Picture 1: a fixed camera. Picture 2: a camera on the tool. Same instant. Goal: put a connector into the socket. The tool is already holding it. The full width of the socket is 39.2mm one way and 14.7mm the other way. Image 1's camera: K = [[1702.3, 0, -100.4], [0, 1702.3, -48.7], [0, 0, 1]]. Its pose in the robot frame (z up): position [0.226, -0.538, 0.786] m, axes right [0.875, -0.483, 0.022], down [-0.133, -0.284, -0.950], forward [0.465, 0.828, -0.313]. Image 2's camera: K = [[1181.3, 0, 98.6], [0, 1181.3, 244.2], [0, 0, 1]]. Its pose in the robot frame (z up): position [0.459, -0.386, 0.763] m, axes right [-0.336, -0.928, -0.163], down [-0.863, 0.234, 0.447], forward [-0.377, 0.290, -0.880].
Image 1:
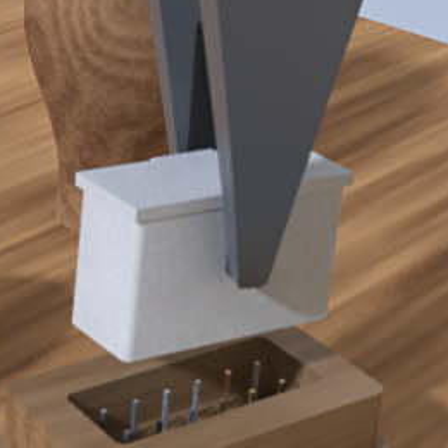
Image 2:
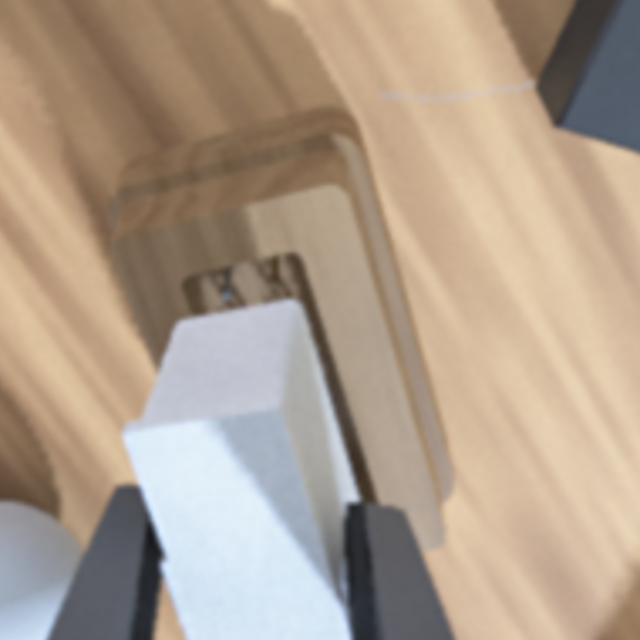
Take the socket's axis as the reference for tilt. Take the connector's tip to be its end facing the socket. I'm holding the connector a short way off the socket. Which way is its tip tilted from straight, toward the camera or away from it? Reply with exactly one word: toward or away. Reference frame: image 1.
toward
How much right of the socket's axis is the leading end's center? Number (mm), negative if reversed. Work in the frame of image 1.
0.0
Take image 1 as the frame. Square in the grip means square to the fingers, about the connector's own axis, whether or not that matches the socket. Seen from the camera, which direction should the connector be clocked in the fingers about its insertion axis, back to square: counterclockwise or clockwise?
clockwise
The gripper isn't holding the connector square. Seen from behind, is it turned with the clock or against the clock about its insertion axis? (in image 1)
It's turned against the clock.
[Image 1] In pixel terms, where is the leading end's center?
(201, 320)
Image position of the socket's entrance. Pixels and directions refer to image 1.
(195, 387)
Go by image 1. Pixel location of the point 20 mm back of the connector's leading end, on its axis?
(214, 198)
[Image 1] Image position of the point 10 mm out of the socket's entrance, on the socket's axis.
(200, 330)
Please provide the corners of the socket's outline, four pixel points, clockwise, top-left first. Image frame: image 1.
(63, 395), (262, 334), (324, 379), (120, 446)
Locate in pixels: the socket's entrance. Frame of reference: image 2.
(284, 400)
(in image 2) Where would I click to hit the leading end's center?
(281, 458)
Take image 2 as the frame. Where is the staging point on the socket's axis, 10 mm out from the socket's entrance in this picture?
(282, 449)
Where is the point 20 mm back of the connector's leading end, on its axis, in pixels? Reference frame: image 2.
(263, 571)
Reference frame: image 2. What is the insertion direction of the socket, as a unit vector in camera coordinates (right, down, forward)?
[0.16, -0.45, 0.88]
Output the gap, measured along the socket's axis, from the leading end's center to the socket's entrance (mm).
11.7 mm
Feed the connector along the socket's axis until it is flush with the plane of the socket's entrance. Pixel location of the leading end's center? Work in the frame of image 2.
(284, 400)
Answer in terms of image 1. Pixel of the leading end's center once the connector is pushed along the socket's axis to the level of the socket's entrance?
(195, 387)
